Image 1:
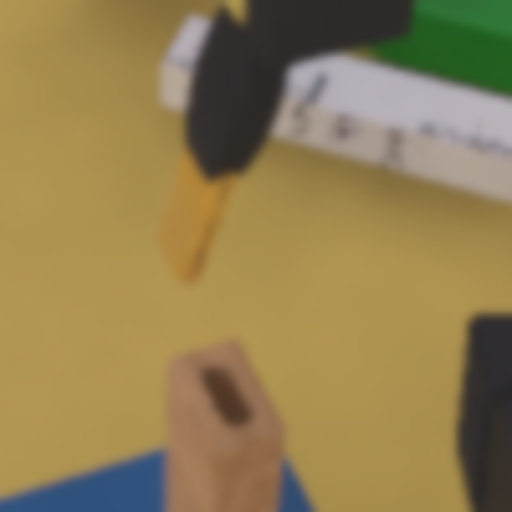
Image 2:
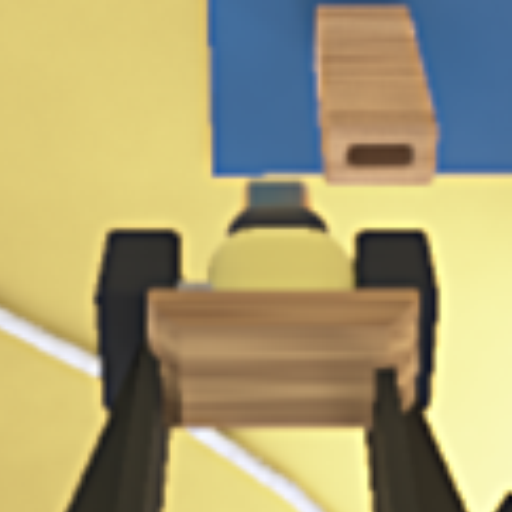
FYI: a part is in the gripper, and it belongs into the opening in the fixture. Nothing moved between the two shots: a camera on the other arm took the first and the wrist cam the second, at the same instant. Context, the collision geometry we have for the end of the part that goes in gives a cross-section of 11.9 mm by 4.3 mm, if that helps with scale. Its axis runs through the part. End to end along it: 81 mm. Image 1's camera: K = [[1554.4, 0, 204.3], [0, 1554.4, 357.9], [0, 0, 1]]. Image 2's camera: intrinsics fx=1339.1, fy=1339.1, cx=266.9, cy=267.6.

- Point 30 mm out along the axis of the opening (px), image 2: (394, 245)
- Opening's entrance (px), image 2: (380, 156)
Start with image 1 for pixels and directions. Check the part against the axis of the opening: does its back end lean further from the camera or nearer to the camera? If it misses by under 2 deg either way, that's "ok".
Further
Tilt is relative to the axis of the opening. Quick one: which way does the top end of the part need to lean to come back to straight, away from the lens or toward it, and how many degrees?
Toward the lens, 6°
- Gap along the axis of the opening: 11.2 mm
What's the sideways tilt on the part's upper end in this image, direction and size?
Right, 13°
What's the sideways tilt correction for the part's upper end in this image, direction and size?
Left, 13°
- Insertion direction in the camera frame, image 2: [0.00, -0.53, 0.85]
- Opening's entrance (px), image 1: (226, 393)
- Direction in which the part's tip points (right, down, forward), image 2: [0.00, -0.30, 0.95]
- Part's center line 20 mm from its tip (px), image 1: (212, 156)
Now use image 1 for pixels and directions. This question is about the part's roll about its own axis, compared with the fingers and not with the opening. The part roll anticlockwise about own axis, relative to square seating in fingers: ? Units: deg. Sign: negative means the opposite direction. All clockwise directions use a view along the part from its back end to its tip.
0
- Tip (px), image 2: (275, 191)
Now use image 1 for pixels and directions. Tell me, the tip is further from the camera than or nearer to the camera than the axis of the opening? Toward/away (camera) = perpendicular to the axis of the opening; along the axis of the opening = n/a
Further
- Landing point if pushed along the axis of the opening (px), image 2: (275, 160)
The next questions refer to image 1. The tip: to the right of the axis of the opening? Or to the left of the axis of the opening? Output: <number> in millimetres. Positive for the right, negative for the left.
-8.1
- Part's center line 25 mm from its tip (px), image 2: (277, 233)
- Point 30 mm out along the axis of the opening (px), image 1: (235, 256)
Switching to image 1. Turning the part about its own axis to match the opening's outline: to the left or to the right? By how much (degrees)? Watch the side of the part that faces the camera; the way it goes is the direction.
0 deg
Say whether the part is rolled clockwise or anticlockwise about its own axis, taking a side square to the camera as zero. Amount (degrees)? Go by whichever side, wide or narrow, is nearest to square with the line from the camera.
35 deg anticlockwise
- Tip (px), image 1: (177, 258)
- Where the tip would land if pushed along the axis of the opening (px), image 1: (176, 306)
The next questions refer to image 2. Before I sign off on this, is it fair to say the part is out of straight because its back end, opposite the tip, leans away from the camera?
No
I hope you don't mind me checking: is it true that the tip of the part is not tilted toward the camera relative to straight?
Yes
